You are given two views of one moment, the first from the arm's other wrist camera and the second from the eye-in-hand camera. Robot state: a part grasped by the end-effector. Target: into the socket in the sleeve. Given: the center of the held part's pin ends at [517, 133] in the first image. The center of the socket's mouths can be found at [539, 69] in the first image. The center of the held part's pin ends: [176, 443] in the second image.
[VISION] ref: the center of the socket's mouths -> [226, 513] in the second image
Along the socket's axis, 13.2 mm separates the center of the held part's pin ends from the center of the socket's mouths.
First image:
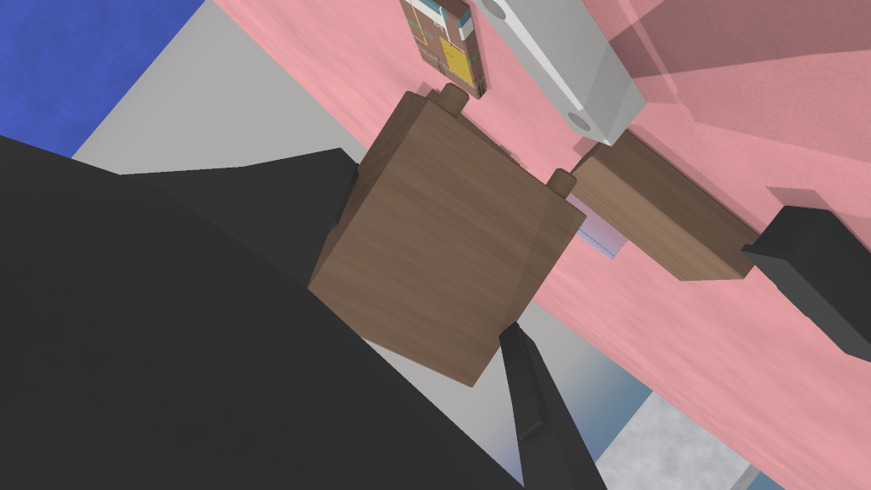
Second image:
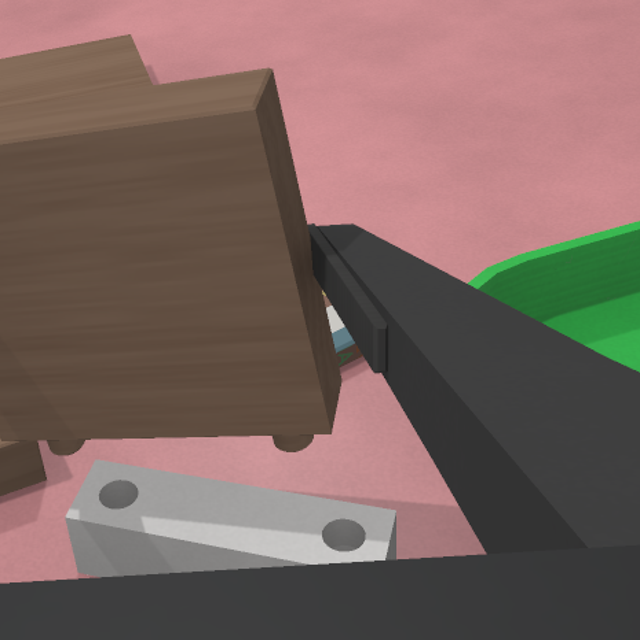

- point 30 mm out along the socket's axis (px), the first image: [453, 172]
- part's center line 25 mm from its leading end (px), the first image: [457, 225]
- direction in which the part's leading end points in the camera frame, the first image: [0.55, -0.83, -0.07]
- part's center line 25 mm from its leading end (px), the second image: [134, 312]
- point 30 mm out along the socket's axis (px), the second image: [209, 368]
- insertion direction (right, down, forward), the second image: [0.14, 0.82, 0.55]
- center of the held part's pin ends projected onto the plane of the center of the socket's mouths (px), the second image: [185, 503]
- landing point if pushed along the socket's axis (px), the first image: [553, 89]
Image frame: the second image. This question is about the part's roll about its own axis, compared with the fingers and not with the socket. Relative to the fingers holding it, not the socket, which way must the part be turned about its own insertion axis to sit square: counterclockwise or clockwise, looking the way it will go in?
Counterclockwise
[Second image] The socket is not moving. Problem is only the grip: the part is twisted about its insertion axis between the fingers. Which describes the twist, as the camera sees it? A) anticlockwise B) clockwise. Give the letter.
B
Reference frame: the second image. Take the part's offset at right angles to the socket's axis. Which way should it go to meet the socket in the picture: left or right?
Right
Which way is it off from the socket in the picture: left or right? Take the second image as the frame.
Left
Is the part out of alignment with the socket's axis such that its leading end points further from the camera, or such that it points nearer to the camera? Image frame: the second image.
nearer
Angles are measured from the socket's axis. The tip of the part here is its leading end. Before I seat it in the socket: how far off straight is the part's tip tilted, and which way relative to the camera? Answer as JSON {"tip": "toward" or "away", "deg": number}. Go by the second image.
{"tip": "toward", "deg": 4}
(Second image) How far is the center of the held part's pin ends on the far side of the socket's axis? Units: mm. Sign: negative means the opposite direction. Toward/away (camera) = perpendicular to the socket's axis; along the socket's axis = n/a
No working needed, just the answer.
3.2
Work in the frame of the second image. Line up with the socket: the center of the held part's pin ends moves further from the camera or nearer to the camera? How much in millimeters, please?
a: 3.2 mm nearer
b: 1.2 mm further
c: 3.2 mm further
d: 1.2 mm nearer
a
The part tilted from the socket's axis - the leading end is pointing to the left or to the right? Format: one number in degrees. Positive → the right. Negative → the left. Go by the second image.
8
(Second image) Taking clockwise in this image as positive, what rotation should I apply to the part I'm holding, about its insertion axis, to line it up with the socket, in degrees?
+5°
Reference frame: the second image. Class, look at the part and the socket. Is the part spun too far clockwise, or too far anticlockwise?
anticlockwise
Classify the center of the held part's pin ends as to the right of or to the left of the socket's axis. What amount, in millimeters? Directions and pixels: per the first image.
5.4 mm right
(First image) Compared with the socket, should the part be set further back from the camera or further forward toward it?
Further forward
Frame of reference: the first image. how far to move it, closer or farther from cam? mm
closer, 4.5 mm
